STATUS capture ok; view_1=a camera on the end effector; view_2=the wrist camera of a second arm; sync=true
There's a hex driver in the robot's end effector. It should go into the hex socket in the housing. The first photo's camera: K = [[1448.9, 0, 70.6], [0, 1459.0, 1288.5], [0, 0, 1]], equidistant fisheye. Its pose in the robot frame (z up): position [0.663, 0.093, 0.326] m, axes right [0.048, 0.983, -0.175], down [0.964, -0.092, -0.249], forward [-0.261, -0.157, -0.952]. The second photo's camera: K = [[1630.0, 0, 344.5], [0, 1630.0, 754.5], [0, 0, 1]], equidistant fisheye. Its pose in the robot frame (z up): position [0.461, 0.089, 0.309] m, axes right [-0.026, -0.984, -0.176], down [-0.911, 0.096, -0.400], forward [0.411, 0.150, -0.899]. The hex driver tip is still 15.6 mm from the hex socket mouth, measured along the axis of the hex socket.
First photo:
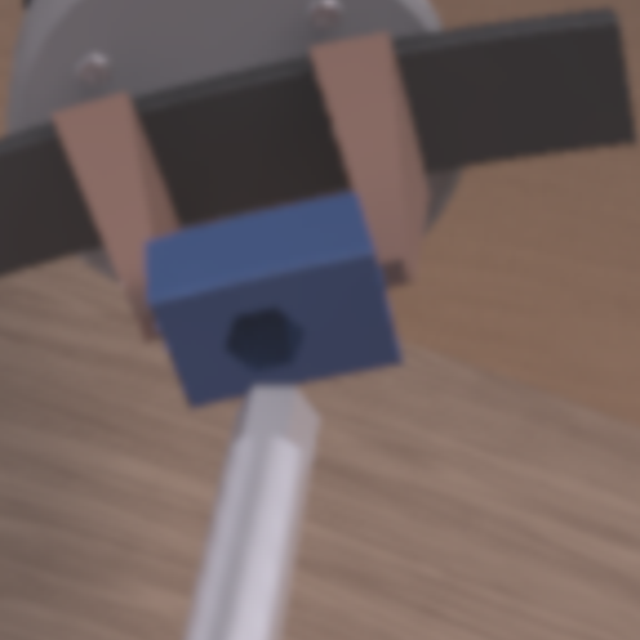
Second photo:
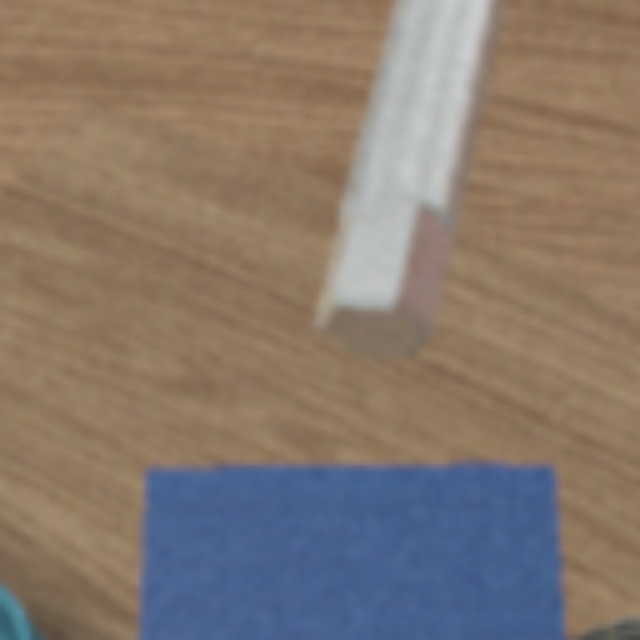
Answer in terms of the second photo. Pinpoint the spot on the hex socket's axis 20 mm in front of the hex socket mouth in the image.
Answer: [374, 283]
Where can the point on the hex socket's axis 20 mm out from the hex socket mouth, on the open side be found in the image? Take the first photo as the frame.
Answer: [279, 433]
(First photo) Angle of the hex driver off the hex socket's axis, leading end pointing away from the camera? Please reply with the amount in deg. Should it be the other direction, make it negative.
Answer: -1.9
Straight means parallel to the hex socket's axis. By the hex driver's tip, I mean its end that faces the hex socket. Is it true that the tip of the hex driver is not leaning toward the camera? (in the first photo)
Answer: No
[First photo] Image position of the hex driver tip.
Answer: [278, 412]
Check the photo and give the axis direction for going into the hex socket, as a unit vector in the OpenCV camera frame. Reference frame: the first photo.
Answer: [0.01, -0.93, 0.36]
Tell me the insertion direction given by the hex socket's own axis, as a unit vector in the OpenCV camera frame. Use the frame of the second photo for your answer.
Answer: [0.01, 0.95, -0.30]
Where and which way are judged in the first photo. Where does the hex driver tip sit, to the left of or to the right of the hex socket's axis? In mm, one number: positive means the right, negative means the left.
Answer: 0.2
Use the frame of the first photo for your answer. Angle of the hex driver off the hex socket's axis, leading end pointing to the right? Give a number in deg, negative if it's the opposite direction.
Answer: 11.8
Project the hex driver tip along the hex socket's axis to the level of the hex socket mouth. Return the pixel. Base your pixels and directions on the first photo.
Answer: [266, 341]
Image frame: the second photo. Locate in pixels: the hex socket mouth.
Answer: [378, 520]
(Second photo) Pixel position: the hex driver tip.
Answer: [372, 333]
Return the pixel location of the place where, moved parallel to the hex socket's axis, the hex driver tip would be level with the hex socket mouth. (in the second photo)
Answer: [375, 522]
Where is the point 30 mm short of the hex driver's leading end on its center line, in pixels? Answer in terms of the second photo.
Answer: [441, 43]
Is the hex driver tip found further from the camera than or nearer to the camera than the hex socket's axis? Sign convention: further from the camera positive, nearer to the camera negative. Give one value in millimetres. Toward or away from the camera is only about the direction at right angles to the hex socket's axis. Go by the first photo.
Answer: 0.2
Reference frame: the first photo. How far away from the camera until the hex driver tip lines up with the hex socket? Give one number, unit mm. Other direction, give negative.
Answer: -0.2
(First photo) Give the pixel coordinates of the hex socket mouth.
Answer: [264, 340]
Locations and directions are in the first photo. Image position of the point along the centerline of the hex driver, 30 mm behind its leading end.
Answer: [240, 595]
